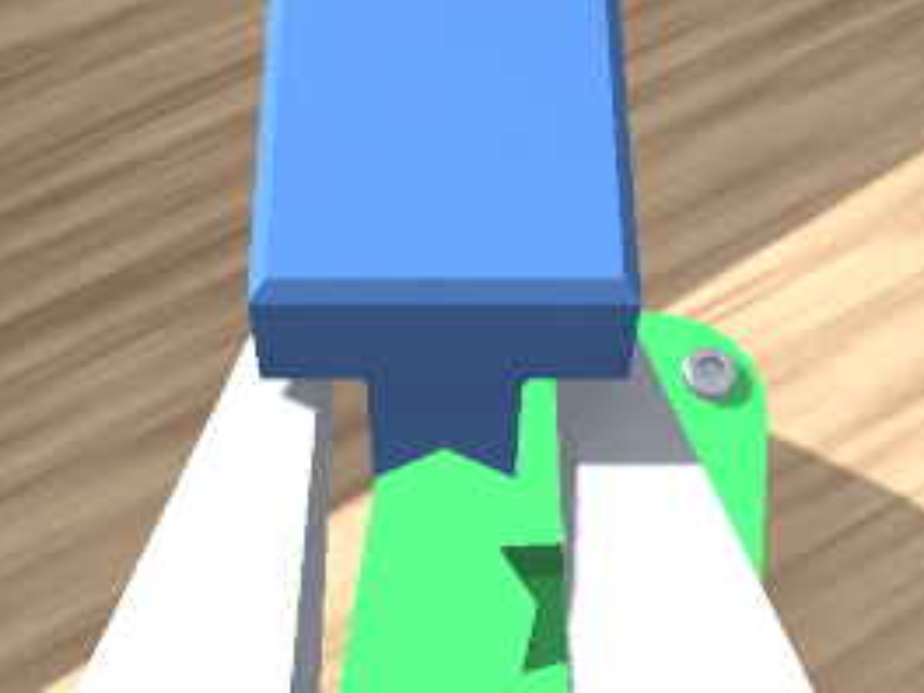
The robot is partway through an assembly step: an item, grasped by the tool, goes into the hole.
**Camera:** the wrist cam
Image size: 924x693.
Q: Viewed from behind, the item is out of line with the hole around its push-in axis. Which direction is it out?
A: Counterclockwise
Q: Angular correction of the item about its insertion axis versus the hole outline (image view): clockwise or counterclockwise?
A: clockwise
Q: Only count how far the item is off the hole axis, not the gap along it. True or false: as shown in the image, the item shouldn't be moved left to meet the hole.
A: True
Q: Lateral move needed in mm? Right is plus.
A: 13.2 mm
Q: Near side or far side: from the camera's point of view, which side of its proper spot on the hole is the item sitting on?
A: Far side
